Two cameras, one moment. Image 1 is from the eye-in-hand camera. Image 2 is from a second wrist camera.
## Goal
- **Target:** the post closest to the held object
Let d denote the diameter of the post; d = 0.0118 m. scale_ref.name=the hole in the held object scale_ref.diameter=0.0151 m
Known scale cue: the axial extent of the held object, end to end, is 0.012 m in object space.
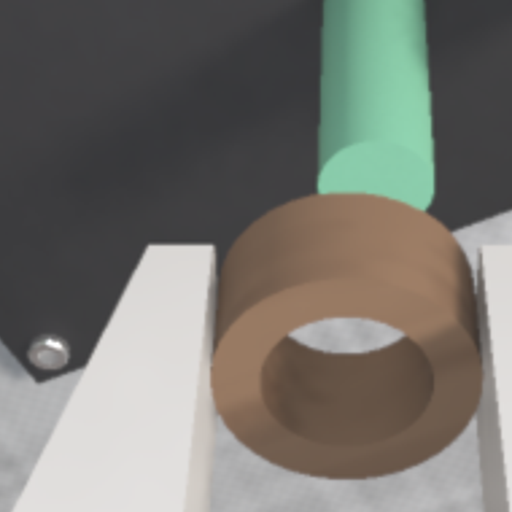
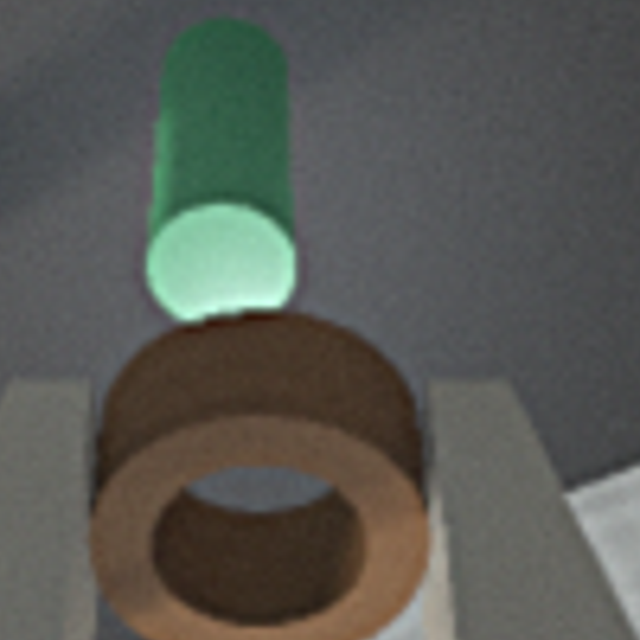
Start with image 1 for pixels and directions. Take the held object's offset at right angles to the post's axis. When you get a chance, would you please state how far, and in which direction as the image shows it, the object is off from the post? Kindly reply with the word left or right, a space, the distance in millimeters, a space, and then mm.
left 2.9 mm
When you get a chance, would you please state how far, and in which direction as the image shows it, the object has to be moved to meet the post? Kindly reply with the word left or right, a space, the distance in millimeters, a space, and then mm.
right 2.9 mm
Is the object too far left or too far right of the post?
left
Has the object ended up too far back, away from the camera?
No
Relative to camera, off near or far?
Near
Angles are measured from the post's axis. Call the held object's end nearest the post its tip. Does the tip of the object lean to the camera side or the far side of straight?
It leans to the far side, by 3°.
